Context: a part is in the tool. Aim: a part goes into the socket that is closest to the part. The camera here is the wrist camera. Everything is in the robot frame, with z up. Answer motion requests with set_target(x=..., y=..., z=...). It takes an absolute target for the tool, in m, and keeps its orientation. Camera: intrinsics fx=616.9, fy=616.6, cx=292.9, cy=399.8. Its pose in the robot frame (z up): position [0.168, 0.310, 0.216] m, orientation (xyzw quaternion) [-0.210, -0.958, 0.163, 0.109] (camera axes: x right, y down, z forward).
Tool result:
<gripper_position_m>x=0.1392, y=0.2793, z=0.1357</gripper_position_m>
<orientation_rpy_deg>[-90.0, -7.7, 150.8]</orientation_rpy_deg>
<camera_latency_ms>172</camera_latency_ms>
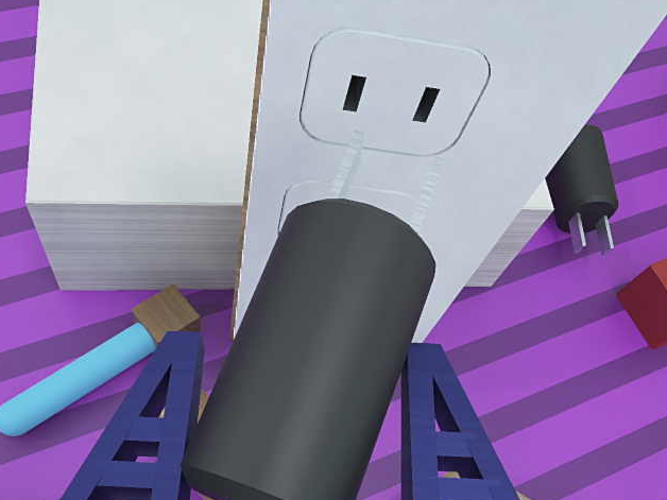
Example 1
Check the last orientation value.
[-90.0, -7.7, 150.8]
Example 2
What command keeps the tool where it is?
set_target(x=0.1392, y=0.2793, z=0.1357)
